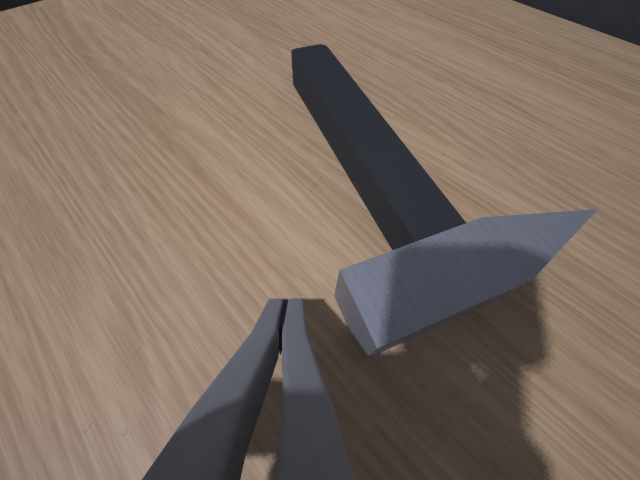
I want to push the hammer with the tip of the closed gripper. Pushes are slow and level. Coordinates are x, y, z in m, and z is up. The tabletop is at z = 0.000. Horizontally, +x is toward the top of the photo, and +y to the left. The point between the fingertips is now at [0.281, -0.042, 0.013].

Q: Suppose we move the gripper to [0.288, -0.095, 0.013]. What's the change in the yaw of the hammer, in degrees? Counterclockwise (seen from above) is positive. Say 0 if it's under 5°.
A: 14

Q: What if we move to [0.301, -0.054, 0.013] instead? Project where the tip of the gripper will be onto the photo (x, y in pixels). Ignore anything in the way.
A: [318, 261]

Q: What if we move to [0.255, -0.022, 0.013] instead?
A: [219, 391]

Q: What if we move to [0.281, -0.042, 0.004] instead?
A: [287, 318]

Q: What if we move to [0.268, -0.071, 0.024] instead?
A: [373, 343]
